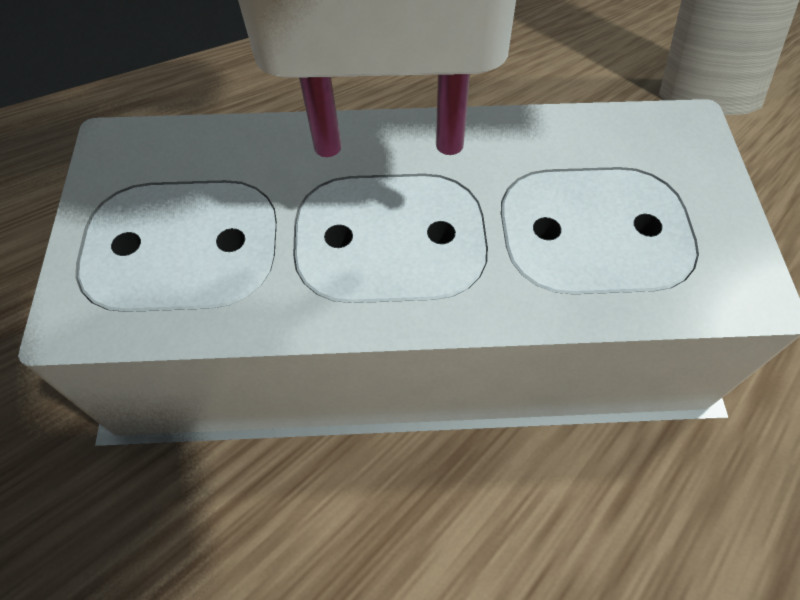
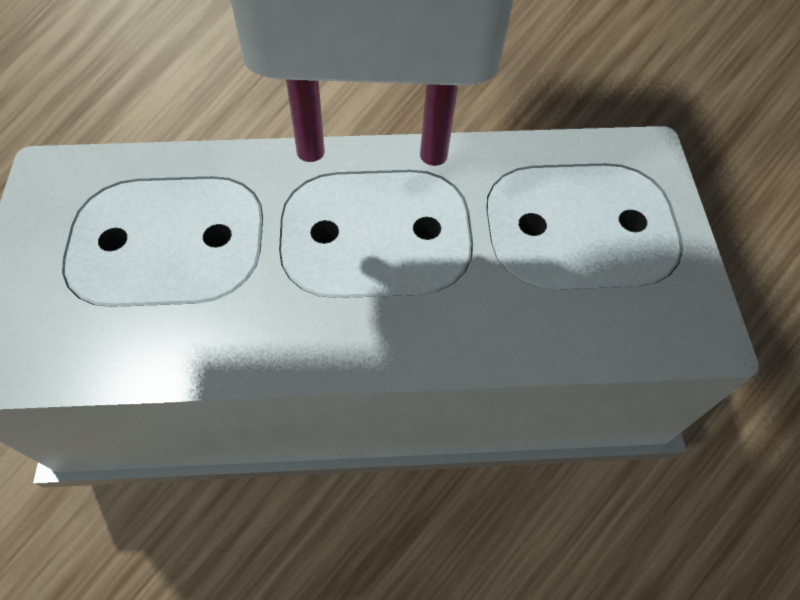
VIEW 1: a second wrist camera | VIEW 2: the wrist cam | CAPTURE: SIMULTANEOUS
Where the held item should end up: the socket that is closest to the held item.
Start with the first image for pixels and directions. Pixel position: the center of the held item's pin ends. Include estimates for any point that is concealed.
(388,147)
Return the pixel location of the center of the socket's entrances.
(390,234)
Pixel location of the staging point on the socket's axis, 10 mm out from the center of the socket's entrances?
(389,200)
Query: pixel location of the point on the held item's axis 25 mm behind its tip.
(379,5)
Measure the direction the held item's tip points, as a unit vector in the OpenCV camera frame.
[0.03, 0.48, 0.87]
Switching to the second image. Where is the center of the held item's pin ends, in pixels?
(372,155)
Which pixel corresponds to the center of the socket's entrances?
(375,229)
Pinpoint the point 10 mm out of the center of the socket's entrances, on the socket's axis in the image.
(374,195)
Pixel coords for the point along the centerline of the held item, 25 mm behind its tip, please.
(372,11)
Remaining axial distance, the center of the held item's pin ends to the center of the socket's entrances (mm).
21.4 mm
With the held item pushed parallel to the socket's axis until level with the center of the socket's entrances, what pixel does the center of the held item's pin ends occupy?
(376,235)
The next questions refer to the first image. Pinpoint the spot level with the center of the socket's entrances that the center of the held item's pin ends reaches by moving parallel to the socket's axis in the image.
(389,228)
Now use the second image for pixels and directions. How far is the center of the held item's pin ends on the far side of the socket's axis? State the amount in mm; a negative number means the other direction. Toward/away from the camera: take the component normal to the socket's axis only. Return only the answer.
-1.3
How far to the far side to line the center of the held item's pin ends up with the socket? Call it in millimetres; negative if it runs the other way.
+1.3
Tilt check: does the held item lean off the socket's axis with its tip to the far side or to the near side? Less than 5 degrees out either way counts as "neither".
neither
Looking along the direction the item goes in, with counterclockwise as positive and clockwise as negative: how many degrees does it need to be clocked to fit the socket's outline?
3°
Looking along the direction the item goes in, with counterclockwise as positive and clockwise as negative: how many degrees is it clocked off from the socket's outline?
-3°
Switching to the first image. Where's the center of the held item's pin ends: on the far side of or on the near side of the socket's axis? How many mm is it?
far side, 1.3 mm
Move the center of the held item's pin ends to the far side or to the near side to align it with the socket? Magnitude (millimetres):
near side, 1.3 mm
